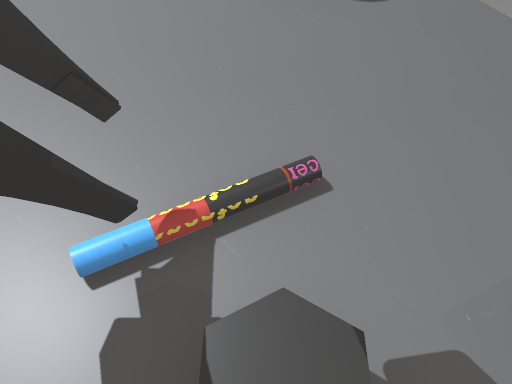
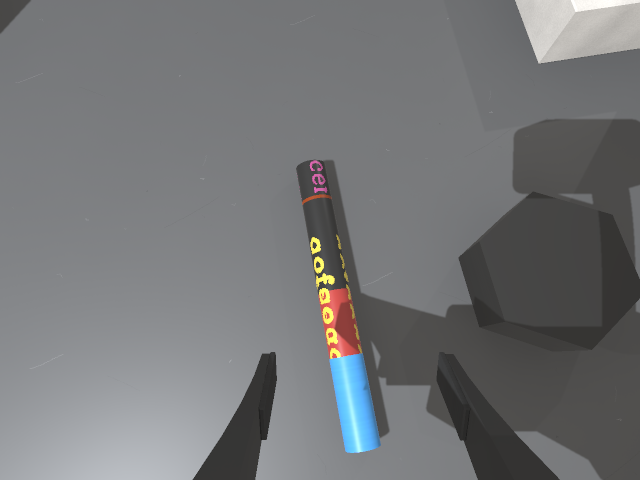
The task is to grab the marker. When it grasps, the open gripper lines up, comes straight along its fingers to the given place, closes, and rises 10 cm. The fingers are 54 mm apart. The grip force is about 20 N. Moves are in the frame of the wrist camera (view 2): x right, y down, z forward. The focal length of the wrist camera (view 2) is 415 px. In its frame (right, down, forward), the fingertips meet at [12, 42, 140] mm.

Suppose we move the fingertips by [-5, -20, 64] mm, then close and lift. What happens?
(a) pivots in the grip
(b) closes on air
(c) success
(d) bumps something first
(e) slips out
c

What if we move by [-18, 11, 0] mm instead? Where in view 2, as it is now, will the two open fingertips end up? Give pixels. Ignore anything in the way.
[223, 397] and [384, 397]
